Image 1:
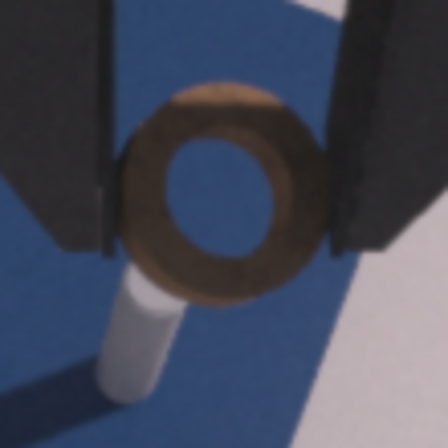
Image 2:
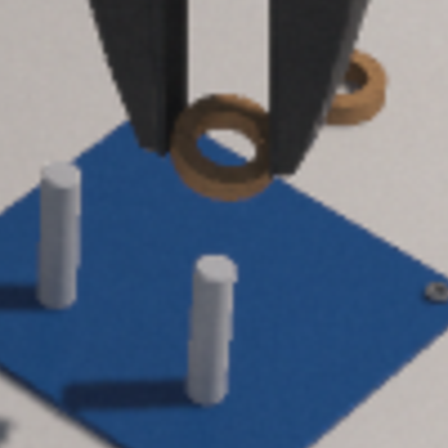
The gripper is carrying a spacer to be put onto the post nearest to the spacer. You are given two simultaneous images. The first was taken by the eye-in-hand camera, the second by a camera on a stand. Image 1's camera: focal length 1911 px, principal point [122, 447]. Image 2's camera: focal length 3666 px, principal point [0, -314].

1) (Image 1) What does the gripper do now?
Tilt the spacer's rear end 12° to the left and 9° further from the camera, pivoting on its lower end. Move the spacer 2.2 mm to the left and 2.6 mm further from the camera. Then guide it straight on.
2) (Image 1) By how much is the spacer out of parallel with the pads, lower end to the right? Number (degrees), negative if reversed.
-14
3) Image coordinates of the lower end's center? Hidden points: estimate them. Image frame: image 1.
[211, 202]
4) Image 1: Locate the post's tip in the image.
[157, 282]
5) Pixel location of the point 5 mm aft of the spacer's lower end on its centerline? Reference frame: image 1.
[229, 191]
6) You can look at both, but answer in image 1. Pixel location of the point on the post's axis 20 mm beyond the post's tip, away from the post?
[184, 202]
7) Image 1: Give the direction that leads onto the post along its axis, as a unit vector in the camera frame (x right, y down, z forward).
[-0.10, 0.27, 0.96]
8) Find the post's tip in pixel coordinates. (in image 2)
[214, 266]
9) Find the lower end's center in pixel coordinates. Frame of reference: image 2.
[224, 156]
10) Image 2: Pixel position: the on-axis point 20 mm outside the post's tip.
[221, 177]
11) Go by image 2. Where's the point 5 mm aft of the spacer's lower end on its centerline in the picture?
[228, 139]
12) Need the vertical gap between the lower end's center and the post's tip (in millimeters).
27.6 mm
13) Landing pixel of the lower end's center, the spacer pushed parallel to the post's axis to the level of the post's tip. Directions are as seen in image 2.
[215, 279]
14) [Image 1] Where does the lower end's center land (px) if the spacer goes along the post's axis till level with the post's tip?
[169, 313]
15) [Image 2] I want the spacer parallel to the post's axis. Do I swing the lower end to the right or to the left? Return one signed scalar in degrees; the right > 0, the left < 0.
5
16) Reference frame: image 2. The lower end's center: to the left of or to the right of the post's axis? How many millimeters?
right, 0.3 mm
